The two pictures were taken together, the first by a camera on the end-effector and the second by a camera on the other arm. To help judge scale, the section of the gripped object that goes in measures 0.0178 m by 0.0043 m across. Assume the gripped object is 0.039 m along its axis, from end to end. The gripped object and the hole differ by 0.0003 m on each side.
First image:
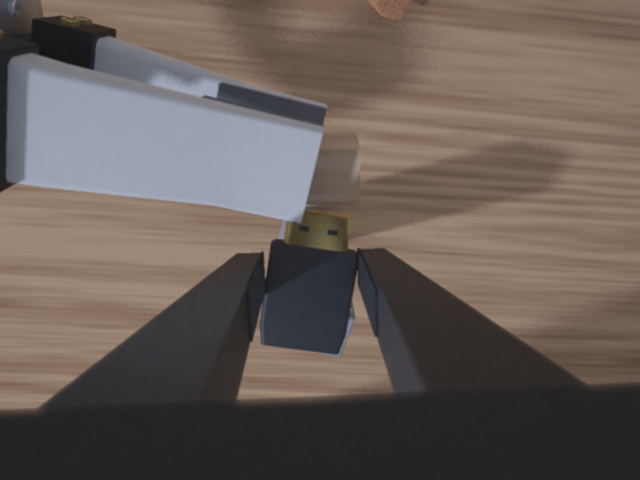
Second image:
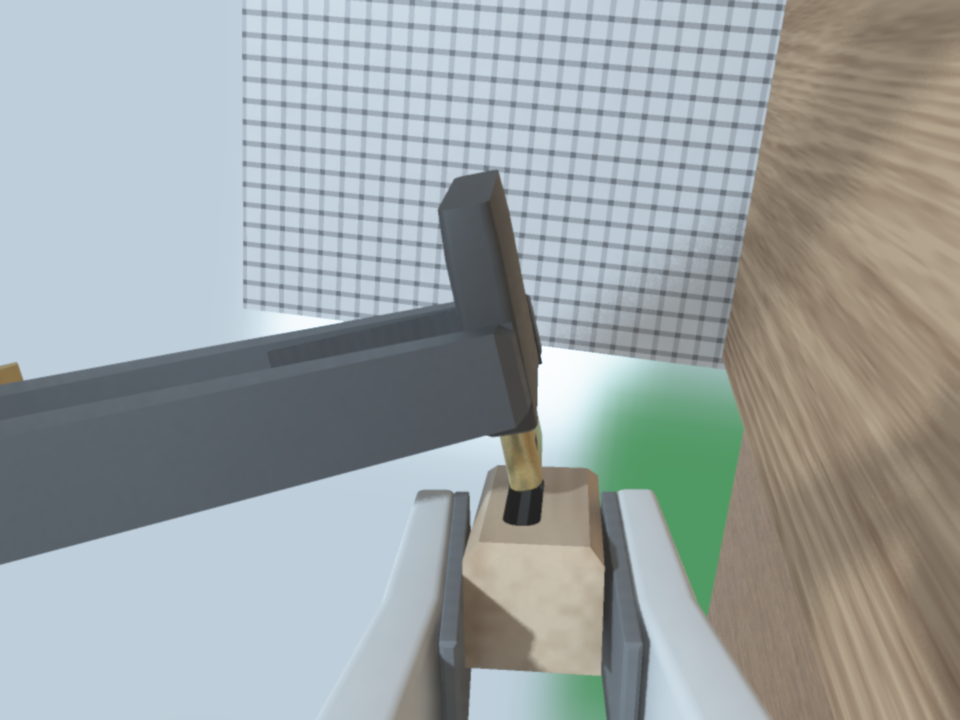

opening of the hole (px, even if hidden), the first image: (299, 200)
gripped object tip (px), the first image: (320, 212)
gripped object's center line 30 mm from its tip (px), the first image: (304, 315)
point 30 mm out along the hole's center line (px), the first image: (301, 296)
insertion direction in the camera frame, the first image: [0.00, -0.91, -0.41]
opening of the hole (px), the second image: (524, 499)
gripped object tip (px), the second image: (527, 460)
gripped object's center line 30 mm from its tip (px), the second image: (485, 258)
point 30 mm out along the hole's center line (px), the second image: (527, 281)
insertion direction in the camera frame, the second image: [0.00, 0.98, 0.22]
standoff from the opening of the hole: 4 mm
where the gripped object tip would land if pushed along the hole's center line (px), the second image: (527, 484)
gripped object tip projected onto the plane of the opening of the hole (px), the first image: (320, 199)
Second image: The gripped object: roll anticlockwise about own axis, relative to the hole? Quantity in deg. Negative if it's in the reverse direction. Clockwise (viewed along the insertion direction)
1
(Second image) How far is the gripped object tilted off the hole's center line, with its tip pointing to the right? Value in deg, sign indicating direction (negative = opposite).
11
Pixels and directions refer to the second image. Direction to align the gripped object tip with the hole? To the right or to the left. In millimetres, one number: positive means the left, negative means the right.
0
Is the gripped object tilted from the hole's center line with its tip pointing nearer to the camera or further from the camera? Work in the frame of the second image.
further
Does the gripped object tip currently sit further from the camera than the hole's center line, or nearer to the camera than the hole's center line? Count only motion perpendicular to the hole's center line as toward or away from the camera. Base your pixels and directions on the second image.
further
